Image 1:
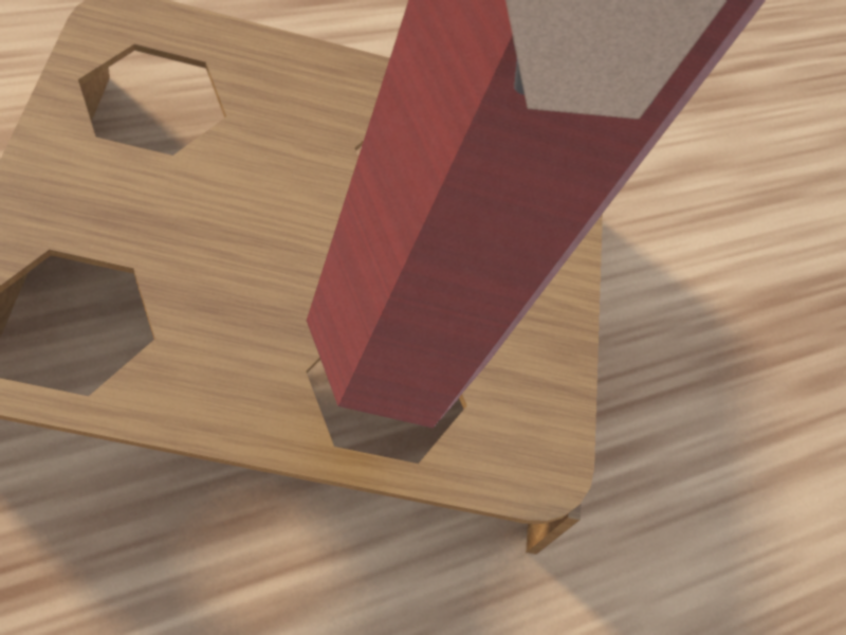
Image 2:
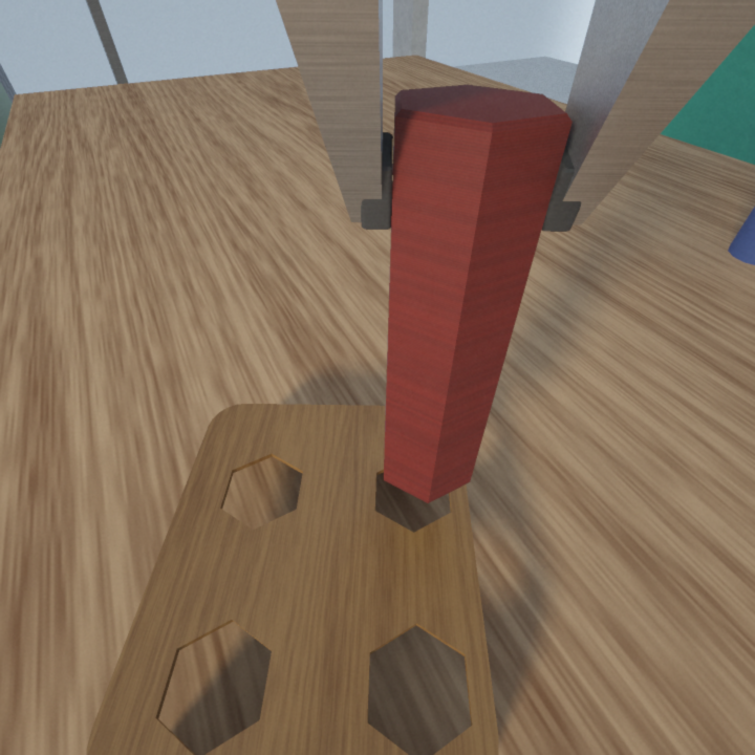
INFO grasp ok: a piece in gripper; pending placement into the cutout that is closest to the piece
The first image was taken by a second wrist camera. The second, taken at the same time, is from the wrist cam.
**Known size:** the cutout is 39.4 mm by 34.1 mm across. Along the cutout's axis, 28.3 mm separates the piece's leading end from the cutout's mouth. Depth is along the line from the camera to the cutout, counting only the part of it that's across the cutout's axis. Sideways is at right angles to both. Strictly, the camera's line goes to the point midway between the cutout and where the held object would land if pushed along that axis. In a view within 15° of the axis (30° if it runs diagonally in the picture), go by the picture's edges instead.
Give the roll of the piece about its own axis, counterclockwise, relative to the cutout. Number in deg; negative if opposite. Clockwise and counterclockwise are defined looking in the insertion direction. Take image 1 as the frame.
0
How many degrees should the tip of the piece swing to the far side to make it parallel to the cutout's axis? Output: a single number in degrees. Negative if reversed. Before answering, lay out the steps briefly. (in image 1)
If it were straight, the piece would be seen about 29° from end-on
It's seen about 29° from end-on
Its tail end leans 29 - 29 = 0°
Final answer: 0
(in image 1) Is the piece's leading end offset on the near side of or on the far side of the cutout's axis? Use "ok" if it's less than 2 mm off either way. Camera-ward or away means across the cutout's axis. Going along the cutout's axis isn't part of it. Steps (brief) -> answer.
Image 1: tip at [396, 345], cutout at [387, 388]
Image 2: tip at [425, 462], cutout at [412, 491]
Let g be the gap along the axis, d the offset away from image 1's camera, and s the offset to the right in image 1
s ≈ -1.9 mm
In image 1 it looks 9.0 mm out along the axis: 0.45 g + 0.89 d + 0.01 s = 9.0
In image 2 it looks 3.9 mm across the axis (right is positive): -0.99 d + 0.11 s = 3.9
Solving: g = 28.3 mm, d = -4.2 mm
Final answer: near side
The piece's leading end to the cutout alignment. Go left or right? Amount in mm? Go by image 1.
1.9 mm right
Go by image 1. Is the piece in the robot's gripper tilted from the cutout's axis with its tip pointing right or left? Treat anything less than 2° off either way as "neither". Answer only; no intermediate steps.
left
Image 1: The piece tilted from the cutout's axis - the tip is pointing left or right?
left
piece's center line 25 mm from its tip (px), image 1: [427, 287]
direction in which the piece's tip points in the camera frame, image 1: [-0.25, 0.45, 0.85]
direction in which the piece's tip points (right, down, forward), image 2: [-0.02, 0.72, 0.70]
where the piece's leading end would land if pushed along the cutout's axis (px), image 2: [420, 497]
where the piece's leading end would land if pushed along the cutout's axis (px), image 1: [373, 399]
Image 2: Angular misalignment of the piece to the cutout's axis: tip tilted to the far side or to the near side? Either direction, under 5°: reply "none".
none
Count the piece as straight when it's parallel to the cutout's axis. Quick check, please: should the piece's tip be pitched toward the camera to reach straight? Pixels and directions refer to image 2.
No
